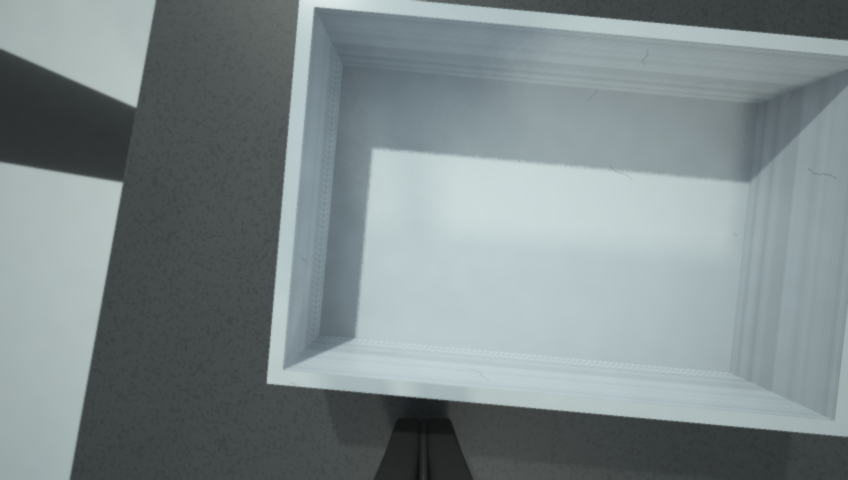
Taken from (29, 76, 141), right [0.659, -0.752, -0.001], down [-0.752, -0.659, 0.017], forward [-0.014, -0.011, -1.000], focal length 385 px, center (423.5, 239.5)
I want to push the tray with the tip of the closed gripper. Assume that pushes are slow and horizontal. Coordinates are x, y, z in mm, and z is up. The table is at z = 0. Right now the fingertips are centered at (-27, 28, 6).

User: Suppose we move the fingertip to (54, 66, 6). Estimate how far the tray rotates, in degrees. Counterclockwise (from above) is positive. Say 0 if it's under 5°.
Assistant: -13

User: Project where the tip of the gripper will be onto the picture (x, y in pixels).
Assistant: (493, 199)

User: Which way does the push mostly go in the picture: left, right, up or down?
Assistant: up

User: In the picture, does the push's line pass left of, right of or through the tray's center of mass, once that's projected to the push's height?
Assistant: Left of it

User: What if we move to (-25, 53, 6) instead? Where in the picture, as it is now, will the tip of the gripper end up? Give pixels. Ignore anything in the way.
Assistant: (373, 390)
